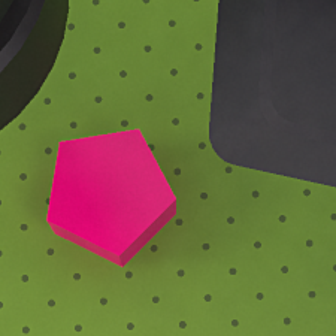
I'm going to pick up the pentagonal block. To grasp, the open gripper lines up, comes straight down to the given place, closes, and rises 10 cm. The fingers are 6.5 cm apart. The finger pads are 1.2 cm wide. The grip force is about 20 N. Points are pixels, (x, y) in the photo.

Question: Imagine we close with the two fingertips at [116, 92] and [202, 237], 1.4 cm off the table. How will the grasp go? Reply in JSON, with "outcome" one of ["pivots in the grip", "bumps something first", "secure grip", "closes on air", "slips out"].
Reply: {"outcome": "secure grip"}
